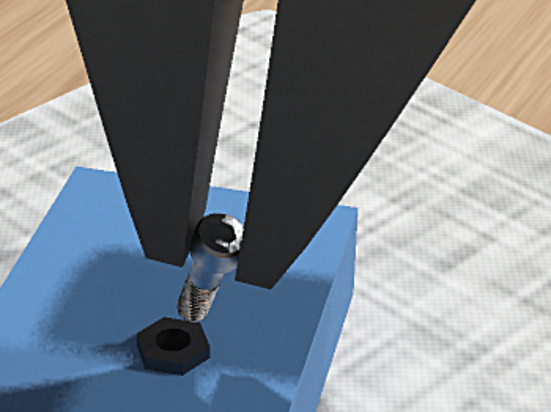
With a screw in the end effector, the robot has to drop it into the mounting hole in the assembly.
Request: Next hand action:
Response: Tilt the screw's rear end 12° to the left and 21° further from the camera, pivoting on its bottom. Move the screw 4 mm to the left. Then guide it straight in.
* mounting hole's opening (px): (172, 339)
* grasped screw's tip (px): (191, 308)
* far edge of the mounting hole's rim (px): (172, 328)
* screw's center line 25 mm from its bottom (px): (221, 234)
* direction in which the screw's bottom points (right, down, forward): [-0.21, 0.60, 0.78]
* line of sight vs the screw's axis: 33°
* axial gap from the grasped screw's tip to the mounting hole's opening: 7 mm
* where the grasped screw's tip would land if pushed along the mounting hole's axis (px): (192, 340)
